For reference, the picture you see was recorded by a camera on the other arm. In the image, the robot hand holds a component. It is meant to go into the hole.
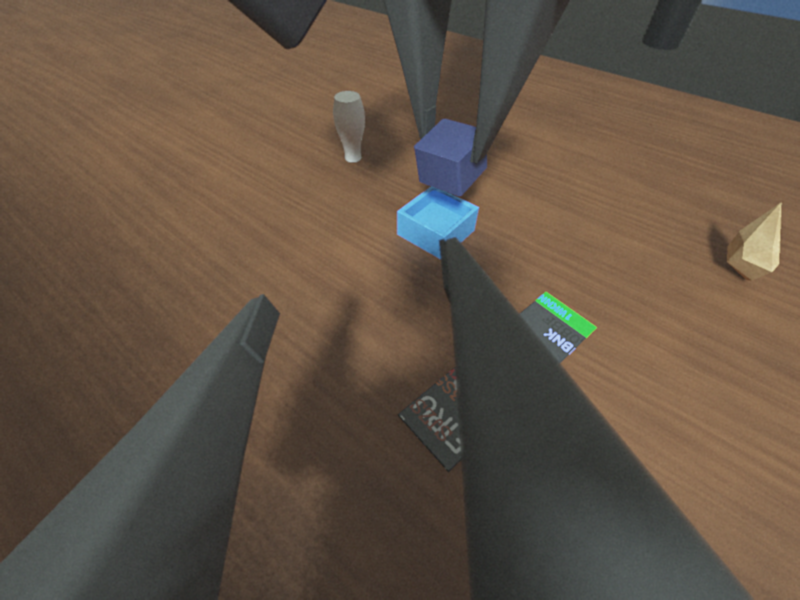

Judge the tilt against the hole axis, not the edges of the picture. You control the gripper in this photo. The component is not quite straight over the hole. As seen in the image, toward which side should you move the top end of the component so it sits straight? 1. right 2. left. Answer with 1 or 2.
1
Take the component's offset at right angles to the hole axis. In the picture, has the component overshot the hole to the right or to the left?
It has overshot to the right.
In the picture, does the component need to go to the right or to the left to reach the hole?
It needs to go to the left.
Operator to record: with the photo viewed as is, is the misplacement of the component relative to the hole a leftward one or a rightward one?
Rightward
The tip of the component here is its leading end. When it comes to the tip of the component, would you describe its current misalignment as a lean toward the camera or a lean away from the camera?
Away
